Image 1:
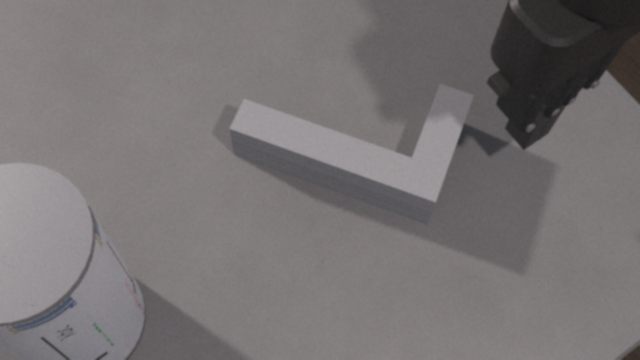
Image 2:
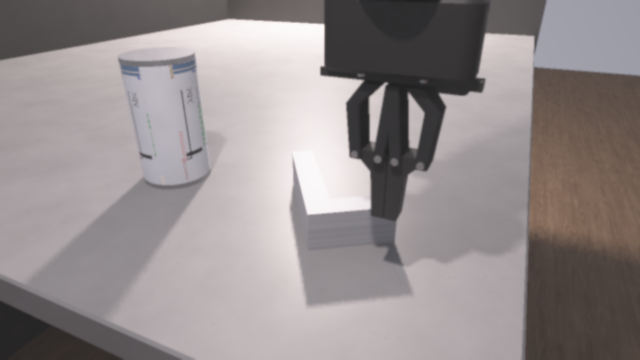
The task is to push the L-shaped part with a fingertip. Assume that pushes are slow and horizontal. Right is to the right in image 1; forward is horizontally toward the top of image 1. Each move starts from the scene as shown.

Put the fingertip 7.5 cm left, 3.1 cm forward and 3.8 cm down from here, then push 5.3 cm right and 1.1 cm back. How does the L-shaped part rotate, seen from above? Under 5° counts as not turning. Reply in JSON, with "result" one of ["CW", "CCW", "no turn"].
{"result": "CW"}

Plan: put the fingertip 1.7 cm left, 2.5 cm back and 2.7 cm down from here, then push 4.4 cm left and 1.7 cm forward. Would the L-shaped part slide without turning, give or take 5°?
Yes.

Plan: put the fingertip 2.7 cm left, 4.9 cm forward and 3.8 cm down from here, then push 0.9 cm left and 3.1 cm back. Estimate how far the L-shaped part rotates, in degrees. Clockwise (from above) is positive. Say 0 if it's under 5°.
16

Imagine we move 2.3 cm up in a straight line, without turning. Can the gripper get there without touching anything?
Yes.

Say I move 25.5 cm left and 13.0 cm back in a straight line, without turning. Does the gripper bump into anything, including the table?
Yes

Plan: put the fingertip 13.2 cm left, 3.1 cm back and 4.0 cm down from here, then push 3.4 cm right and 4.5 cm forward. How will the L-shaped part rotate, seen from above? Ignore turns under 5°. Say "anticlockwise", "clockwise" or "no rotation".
clockwise

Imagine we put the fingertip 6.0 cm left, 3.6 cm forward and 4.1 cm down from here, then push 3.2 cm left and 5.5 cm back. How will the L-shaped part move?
It slides along with almost no turn.

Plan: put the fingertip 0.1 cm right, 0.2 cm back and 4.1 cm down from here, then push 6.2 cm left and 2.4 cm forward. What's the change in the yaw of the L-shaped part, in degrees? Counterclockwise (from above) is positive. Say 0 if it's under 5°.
21

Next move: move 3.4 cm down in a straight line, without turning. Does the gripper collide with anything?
No

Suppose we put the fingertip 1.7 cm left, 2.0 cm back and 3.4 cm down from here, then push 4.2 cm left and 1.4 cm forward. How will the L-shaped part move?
It slides along with almost no turn.
